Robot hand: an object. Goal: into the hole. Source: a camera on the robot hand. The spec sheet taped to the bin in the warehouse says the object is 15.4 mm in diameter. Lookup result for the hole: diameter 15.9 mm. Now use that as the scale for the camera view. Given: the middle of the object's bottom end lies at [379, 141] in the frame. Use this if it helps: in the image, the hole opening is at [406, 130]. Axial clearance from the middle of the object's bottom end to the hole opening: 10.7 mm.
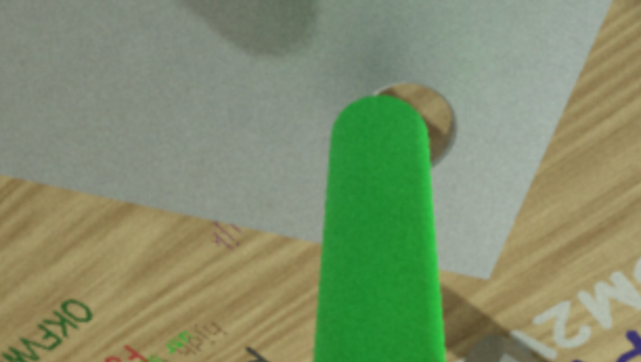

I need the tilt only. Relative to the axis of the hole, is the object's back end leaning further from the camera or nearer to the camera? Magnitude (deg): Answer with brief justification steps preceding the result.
If it were straight, the object would be seen about 30° from end-on
It's seen about 28° from end-on
Its back end leans 30 - 28 = 2° nearer to the camera, so its tip points further from the camera
Final answer: Nearer, 2°
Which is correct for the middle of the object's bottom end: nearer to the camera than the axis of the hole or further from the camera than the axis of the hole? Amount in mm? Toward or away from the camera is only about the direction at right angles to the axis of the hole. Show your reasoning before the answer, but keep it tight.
Tip at [379, 141], hole at [406, 130]
Gap along the axis ≈ 10.7 mm
Pushed straight in, it lands at [379, 107]
Its miss has a component of 23.0 px nearer to the camera
Scale that way ≈ 5.48 px/mm
Offset = 23.0 / 5.48 = 4.2 mm
Final answer: Nearer, 4.2 mm
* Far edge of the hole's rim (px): [406, 171]
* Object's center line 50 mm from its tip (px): [379, 346]
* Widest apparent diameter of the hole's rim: 94 px
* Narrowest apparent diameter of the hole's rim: 85 px
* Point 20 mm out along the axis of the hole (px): [408, 197]
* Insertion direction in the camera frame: [0.00, -0.72, 0.69]
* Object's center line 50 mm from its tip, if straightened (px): [377, 359]
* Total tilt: 2°
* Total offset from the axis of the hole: 6.1 mm
